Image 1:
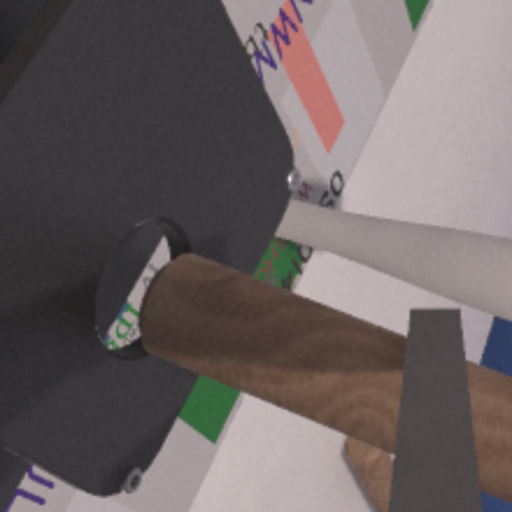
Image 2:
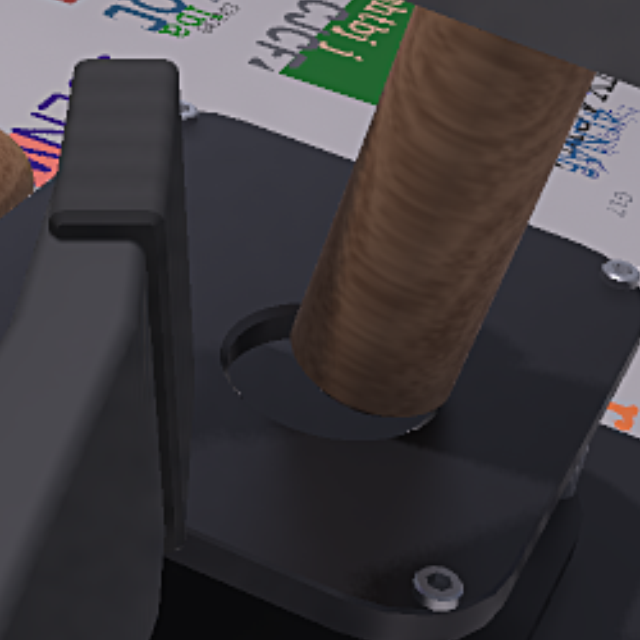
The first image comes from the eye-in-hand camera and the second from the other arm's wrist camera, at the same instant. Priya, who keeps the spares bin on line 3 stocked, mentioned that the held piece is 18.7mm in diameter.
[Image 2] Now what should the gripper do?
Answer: Swing the held piece's back end 8° left and 4° farther from the camera, pivoting on its leading end. Move the held piece 0.0036 m left. Then push it straight in.
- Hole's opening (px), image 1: [147, 289]
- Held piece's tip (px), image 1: [163, 300]
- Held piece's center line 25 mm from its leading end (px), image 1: [292, 352]
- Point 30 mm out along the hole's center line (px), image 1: [301, 338]
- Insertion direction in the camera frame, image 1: [-0.91, -0.27, 0.31]
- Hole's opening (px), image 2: [333, 368]
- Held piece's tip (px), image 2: [367, 370]
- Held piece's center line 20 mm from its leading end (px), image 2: [426, 228]
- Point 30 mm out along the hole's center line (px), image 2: [385, 132]
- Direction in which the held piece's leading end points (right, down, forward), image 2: [-0.30, 0.77, 0.56]
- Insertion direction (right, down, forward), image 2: [-0.18, 0.84, 0.51]
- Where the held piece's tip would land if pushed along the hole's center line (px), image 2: [365, 379]
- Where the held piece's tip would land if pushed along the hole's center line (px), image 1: [157, 298]
